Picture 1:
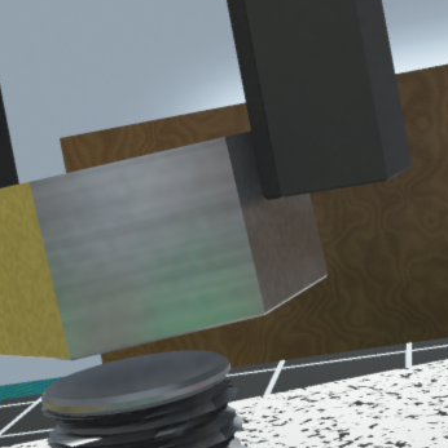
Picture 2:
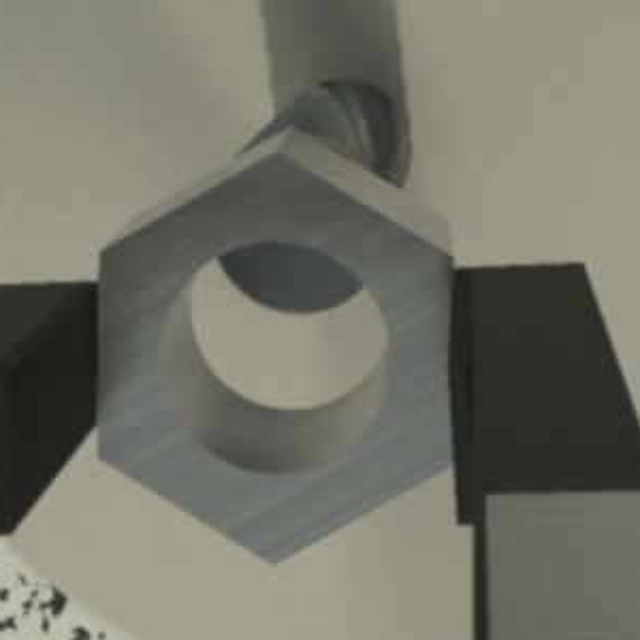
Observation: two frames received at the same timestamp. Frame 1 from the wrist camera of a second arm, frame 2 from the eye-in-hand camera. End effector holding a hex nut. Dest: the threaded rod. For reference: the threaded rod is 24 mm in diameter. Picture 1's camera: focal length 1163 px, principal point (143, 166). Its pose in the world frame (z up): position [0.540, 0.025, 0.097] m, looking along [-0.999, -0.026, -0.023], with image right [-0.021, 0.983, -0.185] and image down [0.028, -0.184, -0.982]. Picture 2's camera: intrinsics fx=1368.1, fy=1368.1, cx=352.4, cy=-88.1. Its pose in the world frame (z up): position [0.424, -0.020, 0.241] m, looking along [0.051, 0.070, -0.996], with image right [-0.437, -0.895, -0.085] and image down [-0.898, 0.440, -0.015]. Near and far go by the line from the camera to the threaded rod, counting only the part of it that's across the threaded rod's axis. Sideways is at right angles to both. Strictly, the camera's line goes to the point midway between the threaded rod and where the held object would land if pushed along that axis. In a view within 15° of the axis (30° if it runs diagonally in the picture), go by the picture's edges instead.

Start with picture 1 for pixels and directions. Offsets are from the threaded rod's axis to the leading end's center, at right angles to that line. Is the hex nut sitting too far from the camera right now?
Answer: Yes

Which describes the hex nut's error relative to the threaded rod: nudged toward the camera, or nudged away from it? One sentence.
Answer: It's nudged away from the camera.

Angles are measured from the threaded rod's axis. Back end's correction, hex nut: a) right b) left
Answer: a

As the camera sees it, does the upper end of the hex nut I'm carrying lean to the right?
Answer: No

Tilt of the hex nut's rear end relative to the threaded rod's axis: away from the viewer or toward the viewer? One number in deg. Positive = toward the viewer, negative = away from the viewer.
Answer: -1

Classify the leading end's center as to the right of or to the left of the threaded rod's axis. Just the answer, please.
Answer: Right
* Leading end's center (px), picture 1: (159, 316)
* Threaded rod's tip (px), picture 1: (134, 373)
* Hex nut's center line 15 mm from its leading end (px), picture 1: (133, 201)
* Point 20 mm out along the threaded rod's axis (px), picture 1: (103, 211)
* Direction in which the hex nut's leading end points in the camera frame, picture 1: [0.22, 0.97, 0.01]
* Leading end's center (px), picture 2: (291, 307)
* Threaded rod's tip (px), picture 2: (297, 224)
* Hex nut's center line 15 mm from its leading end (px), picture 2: (279, 343)
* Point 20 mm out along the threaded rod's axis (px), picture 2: (274, 262)
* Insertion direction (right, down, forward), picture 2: [0.09, 0.02, 1.00]
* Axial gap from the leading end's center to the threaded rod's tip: 5 mm
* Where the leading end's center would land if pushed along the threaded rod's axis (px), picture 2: (296, 296)
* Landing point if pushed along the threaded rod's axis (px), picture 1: (167, 354)
